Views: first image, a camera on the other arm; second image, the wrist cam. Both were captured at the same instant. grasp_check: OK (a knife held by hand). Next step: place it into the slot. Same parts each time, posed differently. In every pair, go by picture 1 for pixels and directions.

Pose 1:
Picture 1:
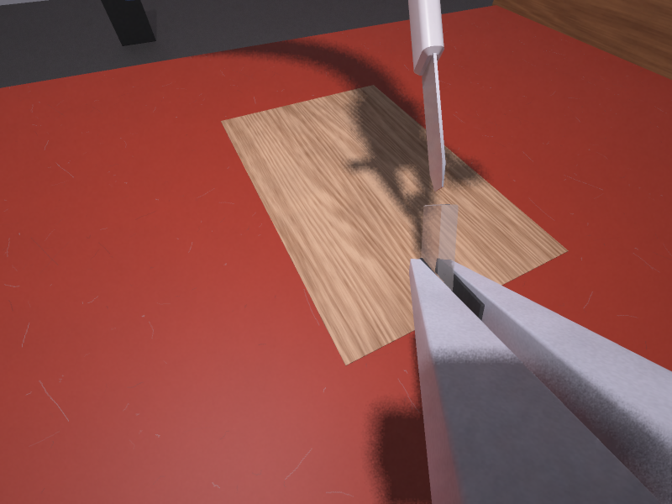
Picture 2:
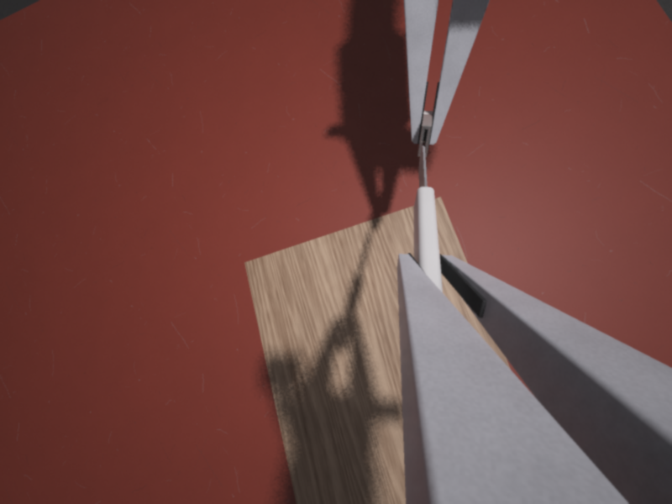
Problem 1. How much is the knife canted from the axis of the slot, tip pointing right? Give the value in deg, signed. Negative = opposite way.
+7.6
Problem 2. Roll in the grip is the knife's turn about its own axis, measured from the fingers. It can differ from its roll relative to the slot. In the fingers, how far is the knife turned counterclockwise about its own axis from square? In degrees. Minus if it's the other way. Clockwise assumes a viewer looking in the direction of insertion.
+4.5
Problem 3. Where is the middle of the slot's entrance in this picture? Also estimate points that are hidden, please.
(439, 204)
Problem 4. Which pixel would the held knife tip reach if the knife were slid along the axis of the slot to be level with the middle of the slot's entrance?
(437, 205)
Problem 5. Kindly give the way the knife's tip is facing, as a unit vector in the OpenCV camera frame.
[0.07, 1.00, -0.04]

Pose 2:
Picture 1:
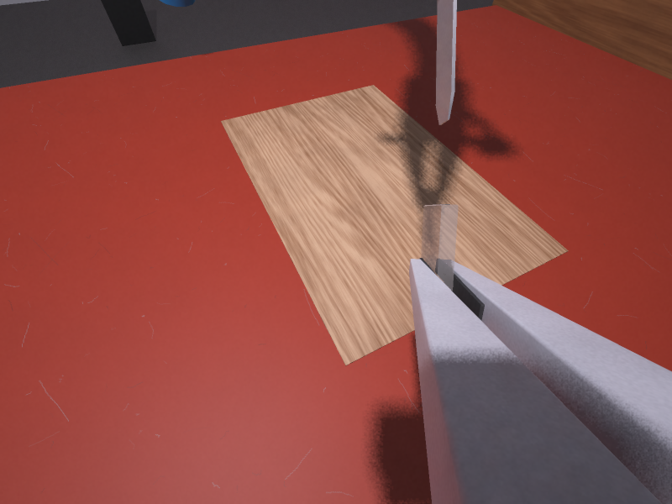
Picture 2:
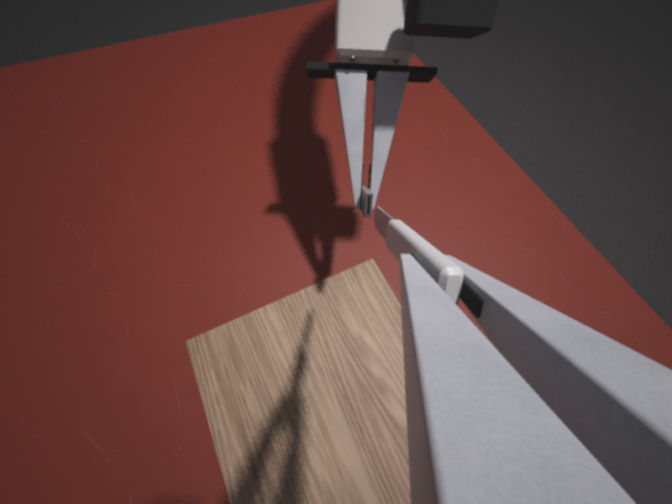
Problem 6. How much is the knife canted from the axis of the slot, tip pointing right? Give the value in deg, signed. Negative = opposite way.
+2.2
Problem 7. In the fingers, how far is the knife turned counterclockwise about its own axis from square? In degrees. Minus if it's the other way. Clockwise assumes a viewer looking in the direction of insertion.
0.0
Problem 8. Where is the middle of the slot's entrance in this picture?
(439, 204)
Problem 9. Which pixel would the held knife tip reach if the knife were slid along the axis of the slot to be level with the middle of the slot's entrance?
(439, 204)
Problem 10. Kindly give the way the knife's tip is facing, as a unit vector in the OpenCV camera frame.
[0.04, 0.99, 0.15]
